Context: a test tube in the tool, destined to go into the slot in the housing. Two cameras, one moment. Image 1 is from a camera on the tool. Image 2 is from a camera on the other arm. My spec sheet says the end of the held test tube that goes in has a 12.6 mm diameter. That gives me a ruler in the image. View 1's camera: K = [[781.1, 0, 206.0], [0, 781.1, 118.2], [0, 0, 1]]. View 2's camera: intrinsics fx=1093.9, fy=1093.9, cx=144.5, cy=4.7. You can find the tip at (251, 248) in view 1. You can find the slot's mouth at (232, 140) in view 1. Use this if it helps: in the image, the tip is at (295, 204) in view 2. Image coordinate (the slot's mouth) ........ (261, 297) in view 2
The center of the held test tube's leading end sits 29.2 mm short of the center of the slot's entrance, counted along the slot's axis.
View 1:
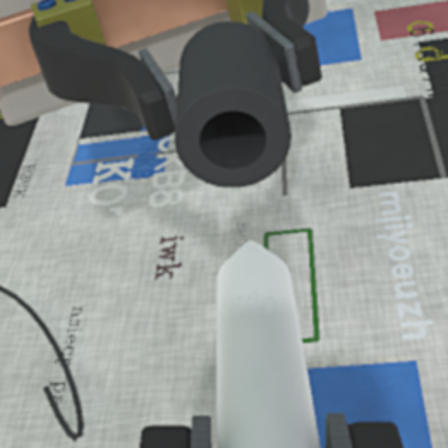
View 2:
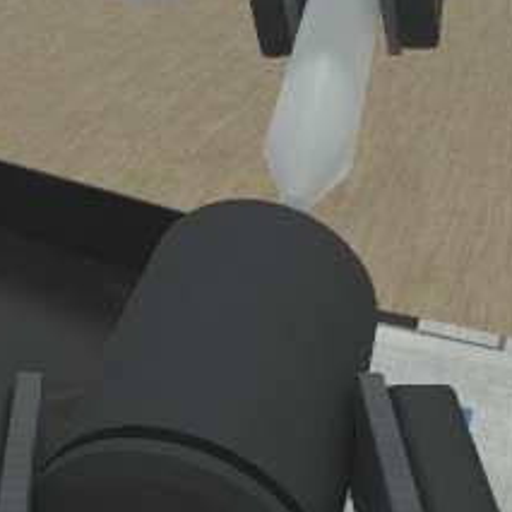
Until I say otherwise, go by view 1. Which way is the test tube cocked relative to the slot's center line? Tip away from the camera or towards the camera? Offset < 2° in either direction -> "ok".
Away

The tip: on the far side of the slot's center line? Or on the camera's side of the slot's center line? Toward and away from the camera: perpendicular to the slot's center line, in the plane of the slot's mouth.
Far side

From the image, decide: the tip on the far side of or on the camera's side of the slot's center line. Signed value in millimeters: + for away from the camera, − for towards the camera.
6.2

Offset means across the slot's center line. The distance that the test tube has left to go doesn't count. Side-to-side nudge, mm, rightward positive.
-2.1 mm

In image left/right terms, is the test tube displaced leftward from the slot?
No

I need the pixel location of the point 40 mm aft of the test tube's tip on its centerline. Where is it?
(264, 397)

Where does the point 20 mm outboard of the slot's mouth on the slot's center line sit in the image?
(236, 193)

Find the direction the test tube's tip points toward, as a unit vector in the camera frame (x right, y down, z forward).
[0.01, -0.35, 0.94]

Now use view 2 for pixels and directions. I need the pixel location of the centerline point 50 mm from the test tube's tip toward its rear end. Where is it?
(341, 16)

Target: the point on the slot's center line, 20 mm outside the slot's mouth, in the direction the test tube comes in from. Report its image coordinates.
(294, 200)

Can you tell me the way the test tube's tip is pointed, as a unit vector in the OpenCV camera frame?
[-0.27, 0.50, -0.82]

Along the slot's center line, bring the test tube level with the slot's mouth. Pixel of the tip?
(249, 343)

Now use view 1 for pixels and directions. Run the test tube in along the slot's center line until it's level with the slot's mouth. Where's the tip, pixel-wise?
(244, 164)

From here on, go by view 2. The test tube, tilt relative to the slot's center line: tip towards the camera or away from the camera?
Away

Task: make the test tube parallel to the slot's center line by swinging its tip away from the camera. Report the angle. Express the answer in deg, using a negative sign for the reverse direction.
-8

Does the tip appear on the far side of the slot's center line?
Yes

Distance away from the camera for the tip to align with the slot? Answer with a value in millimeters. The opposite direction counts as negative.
-6.5
